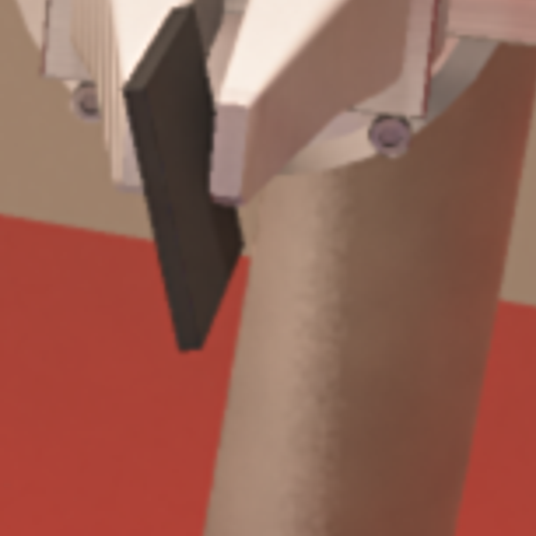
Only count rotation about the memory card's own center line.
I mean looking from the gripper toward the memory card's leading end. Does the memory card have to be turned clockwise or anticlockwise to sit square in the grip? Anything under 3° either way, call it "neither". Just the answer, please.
Anticlockwise
